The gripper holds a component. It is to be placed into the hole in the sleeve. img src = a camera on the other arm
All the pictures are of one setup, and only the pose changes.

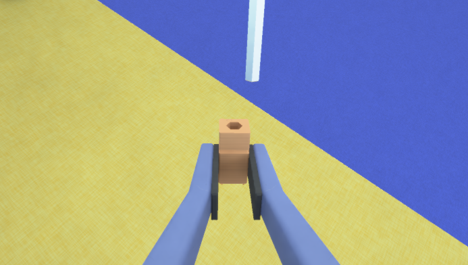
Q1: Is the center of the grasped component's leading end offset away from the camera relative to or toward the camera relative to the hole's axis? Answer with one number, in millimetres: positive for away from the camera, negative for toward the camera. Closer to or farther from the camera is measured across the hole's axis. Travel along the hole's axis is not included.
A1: +0.7

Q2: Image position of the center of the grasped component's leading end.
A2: (252, 79)

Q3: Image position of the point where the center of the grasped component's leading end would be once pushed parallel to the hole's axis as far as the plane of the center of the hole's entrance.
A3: (249, 125)

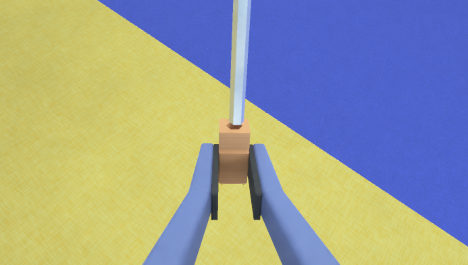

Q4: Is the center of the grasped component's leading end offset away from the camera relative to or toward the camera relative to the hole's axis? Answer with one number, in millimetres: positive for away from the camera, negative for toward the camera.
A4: -3.7

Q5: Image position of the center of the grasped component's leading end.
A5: (236, 122)

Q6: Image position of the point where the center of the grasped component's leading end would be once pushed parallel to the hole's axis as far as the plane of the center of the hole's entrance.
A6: (236, 131)

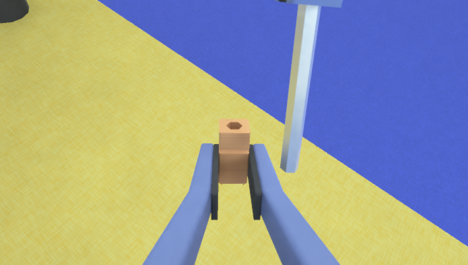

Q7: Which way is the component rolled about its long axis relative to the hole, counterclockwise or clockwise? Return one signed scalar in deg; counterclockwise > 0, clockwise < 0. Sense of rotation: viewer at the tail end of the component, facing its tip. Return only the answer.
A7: -1

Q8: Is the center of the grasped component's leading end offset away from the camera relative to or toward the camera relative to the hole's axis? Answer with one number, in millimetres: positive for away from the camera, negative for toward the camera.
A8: -22.1

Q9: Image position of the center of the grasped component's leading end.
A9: (288, 168)

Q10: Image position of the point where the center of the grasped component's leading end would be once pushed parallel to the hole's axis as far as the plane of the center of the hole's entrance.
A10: (288, 169)

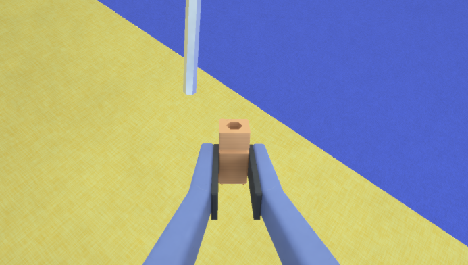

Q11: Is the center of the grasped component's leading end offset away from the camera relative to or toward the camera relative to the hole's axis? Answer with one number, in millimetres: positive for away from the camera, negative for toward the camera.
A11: +15.2

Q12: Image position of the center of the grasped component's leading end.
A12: (189, 92)

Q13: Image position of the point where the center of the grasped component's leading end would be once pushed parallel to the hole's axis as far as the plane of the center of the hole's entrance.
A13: (190, 107)
